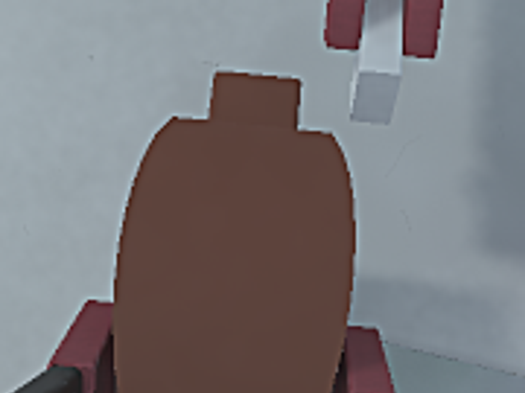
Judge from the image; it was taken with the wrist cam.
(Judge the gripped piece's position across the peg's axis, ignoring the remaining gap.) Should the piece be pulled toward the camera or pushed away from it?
pushed
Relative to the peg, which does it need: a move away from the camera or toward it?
away
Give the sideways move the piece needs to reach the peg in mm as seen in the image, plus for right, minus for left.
+21.2 mm
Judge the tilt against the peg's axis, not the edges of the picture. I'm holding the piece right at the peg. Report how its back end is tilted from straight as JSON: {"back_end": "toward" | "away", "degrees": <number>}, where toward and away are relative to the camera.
{"back_end": "toward", "degrees": 9}
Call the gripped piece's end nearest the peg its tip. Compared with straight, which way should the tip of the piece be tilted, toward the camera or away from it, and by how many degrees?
Toward the camera, 9°
